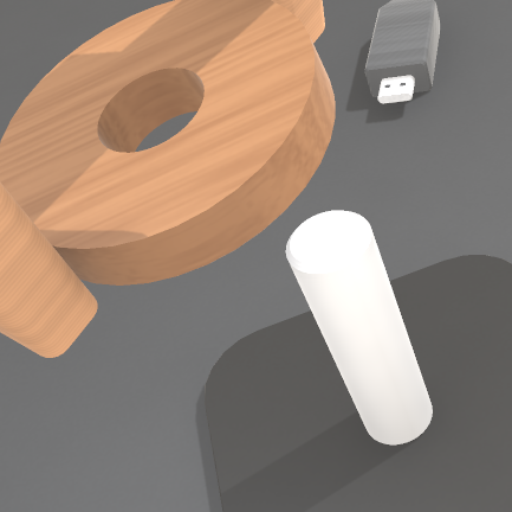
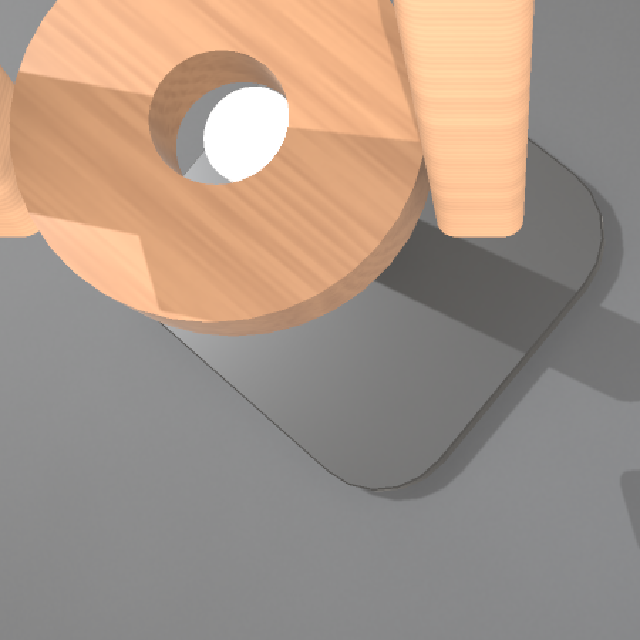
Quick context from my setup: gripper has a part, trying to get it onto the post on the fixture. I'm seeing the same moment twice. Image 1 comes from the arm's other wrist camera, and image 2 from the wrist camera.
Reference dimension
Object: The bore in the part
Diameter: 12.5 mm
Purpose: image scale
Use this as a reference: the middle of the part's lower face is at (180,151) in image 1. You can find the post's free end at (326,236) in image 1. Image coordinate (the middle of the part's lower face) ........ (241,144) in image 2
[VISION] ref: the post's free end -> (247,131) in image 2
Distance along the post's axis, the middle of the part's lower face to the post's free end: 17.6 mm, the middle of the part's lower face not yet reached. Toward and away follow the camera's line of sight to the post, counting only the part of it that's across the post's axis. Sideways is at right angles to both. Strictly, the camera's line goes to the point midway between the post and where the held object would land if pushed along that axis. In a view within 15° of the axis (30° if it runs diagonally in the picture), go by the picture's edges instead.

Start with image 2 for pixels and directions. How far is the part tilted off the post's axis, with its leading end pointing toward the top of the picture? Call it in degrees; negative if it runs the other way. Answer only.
-5
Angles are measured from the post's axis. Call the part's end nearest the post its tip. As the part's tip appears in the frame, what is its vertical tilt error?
Tip tilted down
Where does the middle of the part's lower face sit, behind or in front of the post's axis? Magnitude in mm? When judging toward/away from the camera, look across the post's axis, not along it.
in front, 11.8 mm
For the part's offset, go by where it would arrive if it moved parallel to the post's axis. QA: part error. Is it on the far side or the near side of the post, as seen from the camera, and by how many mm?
Near side, 11.8 mm
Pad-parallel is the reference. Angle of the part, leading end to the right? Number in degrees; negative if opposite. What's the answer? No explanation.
0
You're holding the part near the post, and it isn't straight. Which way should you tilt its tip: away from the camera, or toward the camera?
toward
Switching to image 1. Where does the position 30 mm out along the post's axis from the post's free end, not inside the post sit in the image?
(240,21)
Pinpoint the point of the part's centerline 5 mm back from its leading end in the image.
(157,118)
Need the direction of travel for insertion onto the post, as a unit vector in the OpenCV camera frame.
[0.19, 0.62, 0.76]
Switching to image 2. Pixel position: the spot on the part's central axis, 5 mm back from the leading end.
(223,123)
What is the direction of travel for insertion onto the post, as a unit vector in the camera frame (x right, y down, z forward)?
[0.13, 0.10, 0.99]
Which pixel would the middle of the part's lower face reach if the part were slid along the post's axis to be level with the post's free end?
(312,203)
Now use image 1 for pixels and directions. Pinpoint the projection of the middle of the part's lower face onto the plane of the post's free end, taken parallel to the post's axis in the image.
(238,261)
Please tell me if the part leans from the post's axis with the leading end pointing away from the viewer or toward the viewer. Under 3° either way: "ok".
away
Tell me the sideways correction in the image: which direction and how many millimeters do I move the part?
Right, 11.6 mm
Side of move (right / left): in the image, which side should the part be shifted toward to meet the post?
Right
